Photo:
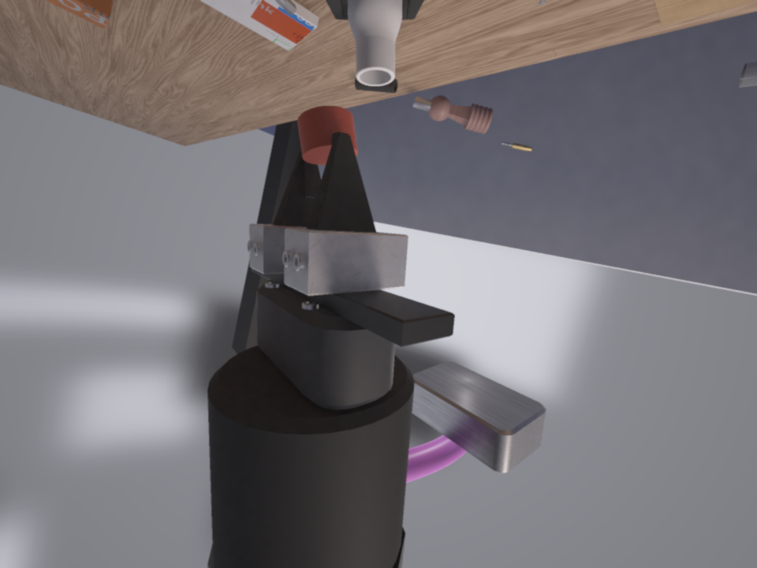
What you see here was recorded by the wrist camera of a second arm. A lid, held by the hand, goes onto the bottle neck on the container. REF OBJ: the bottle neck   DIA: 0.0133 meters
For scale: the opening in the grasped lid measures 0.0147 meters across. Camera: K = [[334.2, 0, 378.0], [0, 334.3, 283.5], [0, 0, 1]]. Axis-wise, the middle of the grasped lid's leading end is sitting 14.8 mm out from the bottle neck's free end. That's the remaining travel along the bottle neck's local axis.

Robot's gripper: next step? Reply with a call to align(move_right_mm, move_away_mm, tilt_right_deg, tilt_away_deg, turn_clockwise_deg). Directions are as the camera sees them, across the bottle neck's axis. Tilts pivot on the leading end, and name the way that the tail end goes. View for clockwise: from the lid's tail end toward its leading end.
align(17.1, 3.3, -7, 5, 0)

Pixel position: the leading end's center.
[325, 118]

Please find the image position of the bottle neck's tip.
[375, 77]

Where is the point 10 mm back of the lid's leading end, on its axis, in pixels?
[329, 149]

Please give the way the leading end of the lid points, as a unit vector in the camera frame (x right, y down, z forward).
[-0.13, -0.99, -0.05]

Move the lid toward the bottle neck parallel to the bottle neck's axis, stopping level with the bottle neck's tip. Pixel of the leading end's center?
[324, 71]
